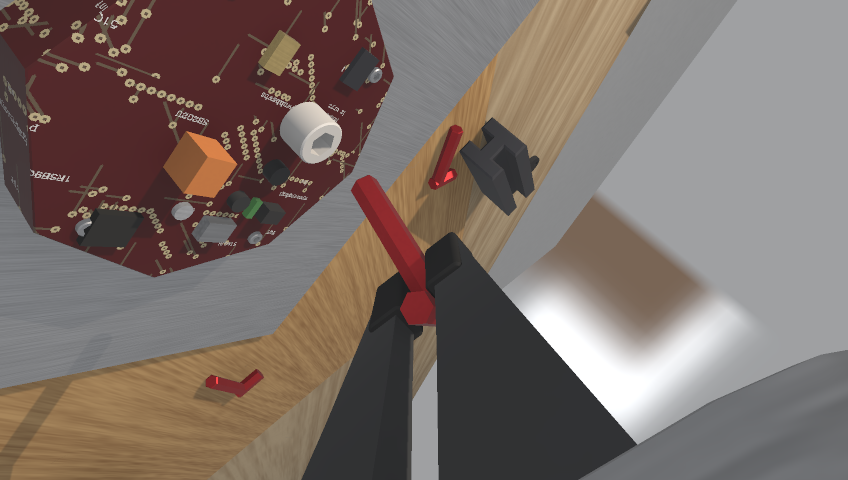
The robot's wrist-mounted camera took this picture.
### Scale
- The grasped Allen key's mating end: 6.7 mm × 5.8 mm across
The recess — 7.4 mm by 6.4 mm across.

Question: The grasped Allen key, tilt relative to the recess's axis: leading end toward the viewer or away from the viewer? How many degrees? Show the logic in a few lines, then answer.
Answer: If it were straight, the grasped Allen key would be seen about 61° from end-on
It's seen about 58° from end-on
Its tail end leans 61 - 58 = 3° toward the viewer, so its leading end points away from the viewer
Final answer: away, 3°
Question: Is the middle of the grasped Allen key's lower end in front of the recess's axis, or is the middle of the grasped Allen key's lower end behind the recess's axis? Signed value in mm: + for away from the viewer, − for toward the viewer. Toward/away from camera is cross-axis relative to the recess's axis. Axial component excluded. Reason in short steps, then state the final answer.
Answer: Leading end at (362, 183), recess at (322, 144)
Gap along the axis ≈ 16.7 mm
Pushed straight in, it lands at (320, 140)
Its miss has a component of 4.5 px toward the viewer
Scale that way ≈ 2.43 px/mm
Offset = 4.5 / 2.43 = 1.9 mm
Final answer: -1.9
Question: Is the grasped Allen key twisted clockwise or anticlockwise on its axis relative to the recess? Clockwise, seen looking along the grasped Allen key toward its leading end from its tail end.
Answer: clockwise
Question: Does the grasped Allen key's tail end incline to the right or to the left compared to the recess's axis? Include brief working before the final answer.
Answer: Leading end at (362, 183)
30 mm back along its center line: (427, 288)
If it were straight, that would be at (450, 272)
The difference has a component of 27.4 px to the left
At about 4.73 px/mm, that's 27.4 / 4.73 = 5.8 mm
Its tail end leans asin(5.8 / 30) = 11° that way, so its leading end points to the right
Final answer: left
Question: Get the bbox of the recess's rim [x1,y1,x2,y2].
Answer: [310, 133, 333, 155]
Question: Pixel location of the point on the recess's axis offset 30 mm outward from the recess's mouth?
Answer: (400, 224)
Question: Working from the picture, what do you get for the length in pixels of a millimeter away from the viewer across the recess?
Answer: 2.4
